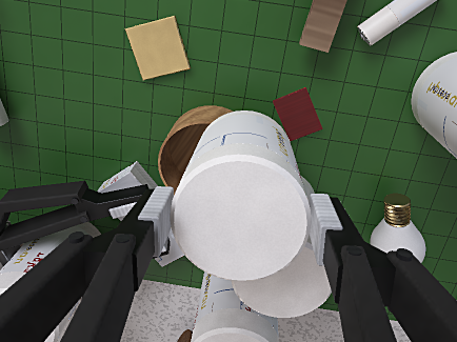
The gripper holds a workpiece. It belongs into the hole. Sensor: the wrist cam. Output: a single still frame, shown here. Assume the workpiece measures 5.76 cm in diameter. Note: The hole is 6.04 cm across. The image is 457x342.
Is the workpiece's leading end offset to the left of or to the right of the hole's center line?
Right
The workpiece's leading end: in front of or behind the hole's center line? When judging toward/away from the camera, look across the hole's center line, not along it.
In front
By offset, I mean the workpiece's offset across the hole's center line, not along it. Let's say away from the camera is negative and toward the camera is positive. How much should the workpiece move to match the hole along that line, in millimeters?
-16.6 mm
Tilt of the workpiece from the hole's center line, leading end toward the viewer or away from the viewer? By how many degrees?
Away, 6 degrees
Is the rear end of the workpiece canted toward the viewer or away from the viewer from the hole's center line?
Toward
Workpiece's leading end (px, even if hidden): x=244, y=155
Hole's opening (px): x=206, y=167
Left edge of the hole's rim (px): x=160, y=157
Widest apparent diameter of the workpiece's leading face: 88 px
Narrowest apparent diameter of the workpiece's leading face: 82 px
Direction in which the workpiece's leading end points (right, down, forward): [0.06, -0.26, 0.96]
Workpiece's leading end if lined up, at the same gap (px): x=204, y=171
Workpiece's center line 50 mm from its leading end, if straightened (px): x=240, y=201
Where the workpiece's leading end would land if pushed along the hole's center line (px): x=245, y=151
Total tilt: 6 degrees
